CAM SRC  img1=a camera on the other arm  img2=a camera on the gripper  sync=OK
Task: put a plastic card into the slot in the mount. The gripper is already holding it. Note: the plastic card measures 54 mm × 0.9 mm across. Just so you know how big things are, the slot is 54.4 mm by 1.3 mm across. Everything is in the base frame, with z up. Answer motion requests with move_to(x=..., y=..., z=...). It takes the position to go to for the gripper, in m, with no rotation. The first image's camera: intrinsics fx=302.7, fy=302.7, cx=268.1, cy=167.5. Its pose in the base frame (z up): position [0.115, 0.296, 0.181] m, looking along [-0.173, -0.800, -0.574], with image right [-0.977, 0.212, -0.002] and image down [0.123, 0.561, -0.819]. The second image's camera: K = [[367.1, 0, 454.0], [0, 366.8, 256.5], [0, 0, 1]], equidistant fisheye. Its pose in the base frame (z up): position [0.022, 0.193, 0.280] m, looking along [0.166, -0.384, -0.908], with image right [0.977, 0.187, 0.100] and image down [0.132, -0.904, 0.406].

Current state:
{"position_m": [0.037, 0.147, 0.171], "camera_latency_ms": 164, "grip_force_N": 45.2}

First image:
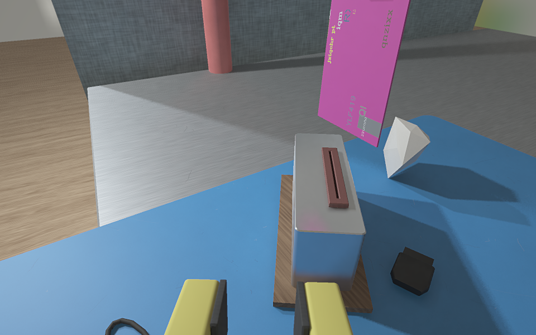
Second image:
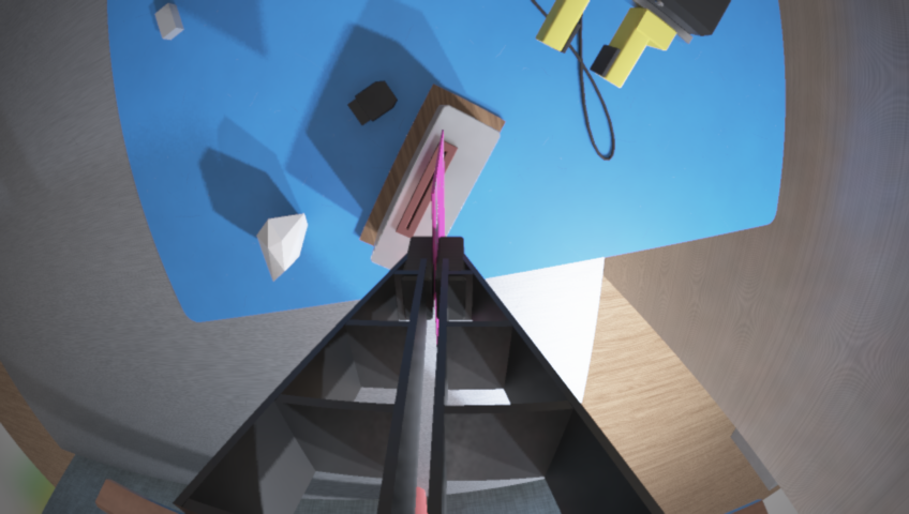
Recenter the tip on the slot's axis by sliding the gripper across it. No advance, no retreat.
move_to(x=0.032, y=0.132, z=0.171)
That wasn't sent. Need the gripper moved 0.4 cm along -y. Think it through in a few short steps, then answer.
Now at [0.037, 0.147, 0.171]
Move by [0.000, -0.004, 0.000]
x: 0.037 + 0.000 = 0.037
y: 0.147 - 0.004 = 0.143
z: 0.171 + 0.000 = 0.171
Answer: move_to(x=0.037, y=0.143, z=0.171)
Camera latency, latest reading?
164 ms
